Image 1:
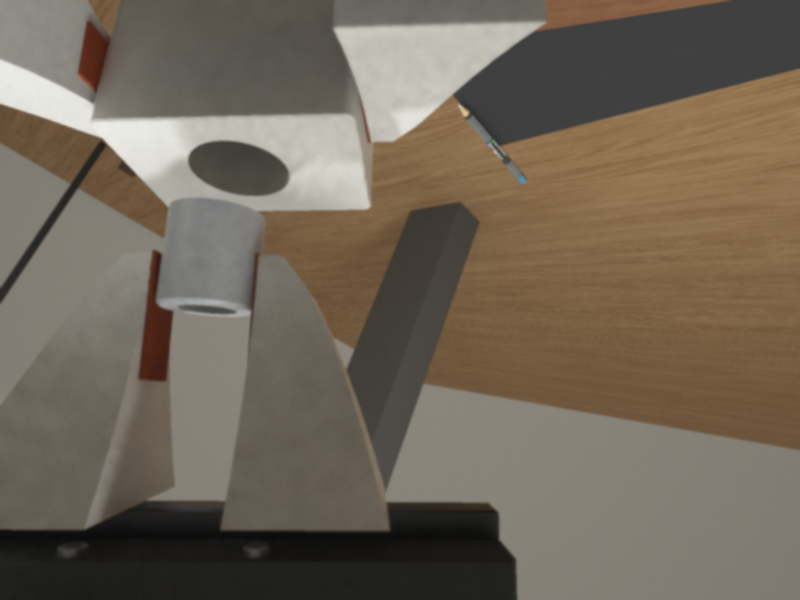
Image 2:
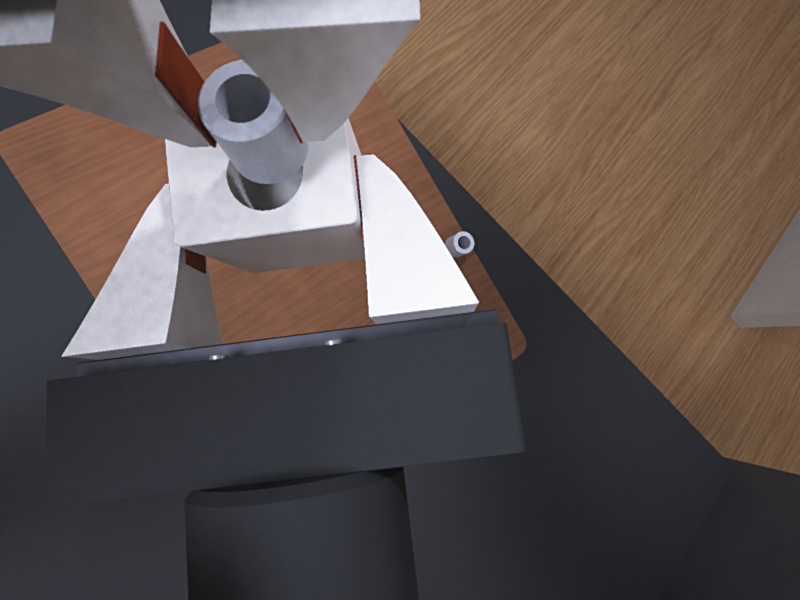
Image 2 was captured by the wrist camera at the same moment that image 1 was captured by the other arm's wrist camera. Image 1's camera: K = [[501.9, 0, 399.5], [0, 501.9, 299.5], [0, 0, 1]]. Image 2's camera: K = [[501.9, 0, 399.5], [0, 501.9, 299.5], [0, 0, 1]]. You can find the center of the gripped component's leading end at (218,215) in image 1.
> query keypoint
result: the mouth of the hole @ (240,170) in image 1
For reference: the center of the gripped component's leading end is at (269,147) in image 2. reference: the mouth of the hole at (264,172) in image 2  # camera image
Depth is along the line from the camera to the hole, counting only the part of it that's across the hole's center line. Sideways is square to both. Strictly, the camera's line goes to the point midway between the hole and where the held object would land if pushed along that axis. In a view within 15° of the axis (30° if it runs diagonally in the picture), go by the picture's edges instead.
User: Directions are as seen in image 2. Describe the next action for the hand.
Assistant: Tilt the gripped component's tail end 8.3° toward the bottom of the picture, pivoting on its leading end. Move the gripped component 0.5 cm to the left and 0.4 cm toward the bottom of the picture. Then push it straight in.
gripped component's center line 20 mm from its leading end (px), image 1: (209,296)
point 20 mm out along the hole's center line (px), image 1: (230,246)
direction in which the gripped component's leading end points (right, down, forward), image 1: [0.04, -0.98, 0.19]
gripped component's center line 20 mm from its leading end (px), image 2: (246,105)
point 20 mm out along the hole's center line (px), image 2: (240,147)
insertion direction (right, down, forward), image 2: [0.05, 0.07, 1.00]
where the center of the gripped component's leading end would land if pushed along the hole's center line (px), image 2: (280,160)
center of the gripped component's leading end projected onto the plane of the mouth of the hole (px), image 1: (223,178)
